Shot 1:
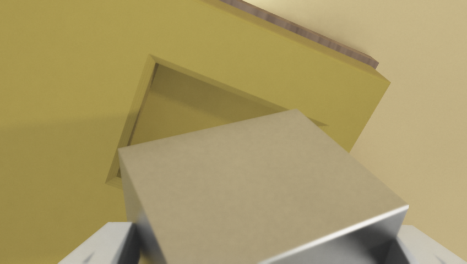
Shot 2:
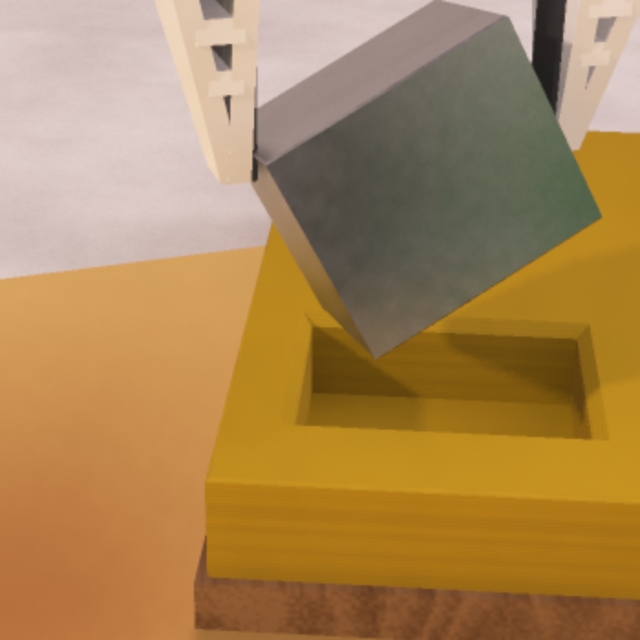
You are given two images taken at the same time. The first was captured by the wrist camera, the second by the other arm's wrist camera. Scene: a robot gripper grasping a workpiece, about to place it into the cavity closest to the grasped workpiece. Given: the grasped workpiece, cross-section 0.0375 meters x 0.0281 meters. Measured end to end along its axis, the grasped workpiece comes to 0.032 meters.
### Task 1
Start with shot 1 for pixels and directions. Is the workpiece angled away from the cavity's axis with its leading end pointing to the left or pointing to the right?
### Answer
left
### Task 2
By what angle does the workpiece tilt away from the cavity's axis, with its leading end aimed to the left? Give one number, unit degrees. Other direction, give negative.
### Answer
28
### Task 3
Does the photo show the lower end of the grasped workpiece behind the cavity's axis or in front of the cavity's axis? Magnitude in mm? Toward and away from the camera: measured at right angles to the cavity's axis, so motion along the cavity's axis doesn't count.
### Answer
in front, 3.9 mm
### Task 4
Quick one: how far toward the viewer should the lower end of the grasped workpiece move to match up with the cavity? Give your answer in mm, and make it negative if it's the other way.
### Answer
-3.9
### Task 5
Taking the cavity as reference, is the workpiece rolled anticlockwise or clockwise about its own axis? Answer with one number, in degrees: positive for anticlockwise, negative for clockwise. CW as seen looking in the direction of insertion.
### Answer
22
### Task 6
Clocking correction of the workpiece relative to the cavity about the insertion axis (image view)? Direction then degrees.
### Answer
CW 22 deg
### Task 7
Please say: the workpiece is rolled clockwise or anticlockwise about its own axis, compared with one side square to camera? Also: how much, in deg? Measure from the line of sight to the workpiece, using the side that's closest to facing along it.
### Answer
clockwise, 26°
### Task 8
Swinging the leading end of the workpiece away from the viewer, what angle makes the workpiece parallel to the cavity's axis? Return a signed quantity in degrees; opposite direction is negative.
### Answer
9
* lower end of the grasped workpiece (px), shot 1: [213, 181]
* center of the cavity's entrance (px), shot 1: [213, 155]
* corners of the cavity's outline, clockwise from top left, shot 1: [154, 64], [318, 129], [262, 231], [114, 180]
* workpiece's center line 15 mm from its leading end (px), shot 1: [246, 230]
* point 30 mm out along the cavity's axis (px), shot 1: [206, 226]
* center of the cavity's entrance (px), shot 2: [444, 370]
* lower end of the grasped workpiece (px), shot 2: [456, 265]
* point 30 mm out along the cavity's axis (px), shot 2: [455, 187]
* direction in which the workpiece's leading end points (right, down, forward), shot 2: [0.46, 0.78, 0.42]
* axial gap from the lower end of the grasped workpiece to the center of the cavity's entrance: 19.4 mm
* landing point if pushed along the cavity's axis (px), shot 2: [448, 382]
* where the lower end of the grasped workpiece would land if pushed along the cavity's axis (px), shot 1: [216, 142]
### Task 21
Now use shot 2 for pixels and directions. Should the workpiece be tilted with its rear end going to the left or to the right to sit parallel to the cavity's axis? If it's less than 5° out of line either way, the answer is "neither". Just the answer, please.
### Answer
right
